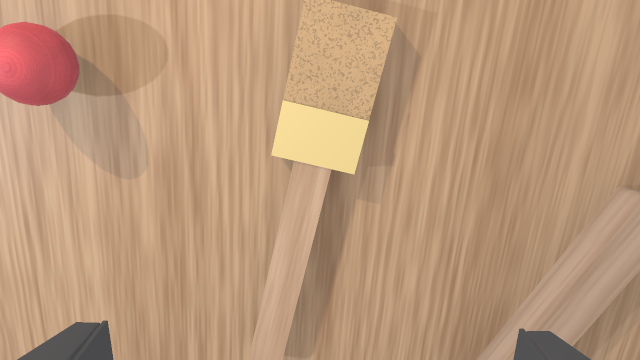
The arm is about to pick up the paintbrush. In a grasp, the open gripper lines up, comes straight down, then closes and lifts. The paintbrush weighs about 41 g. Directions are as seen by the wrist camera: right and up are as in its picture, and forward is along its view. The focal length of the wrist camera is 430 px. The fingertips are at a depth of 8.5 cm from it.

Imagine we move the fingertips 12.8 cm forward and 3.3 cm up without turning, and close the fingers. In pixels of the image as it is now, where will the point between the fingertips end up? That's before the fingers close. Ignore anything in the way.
(317, 184)

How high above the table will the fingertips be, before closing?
0.4 cm

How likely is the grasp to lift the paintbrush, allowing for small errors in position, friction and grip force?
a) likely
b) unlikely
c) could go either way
a

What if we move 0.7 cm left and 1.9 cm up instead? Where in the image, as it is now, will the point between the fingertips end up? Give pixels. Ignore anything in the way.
(279, 261)

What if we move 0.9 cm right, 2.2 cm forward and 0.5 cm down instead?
(350, 343)

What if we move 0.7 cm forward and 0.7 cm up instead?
(313, 313)

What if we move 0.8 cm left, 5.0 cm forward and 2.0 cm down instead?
(290, 356)
